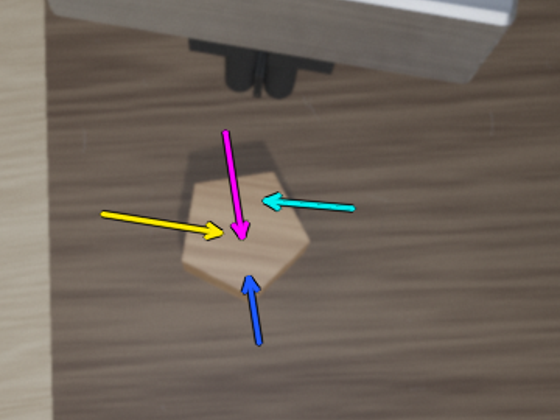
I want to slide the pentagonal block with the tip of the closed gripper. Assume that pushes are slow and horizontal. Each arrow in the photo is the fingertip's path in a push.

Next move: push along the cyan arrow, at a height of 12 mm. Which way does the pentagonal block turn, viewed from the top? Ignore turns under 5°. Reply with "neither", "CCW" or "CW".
CCW
